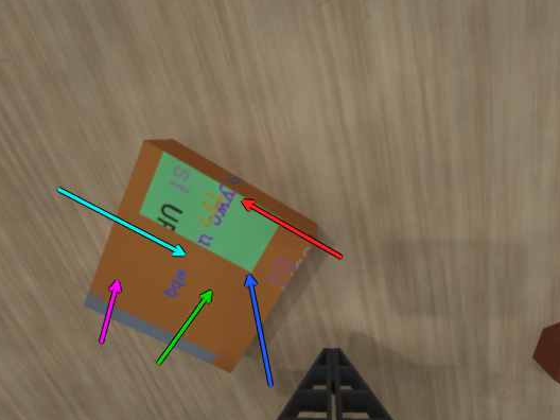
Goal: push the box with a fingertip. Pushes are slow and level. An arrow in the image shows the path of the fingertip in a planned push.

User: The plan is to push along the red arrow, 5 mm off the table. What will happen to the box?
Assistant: It slides, and turns counterclockwise by about 35° (seen from above).

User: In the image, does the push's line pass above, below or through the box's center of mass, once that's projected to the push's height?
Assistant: Above it

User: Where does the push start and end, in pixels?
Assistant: From (340, 256) to (243, 201)
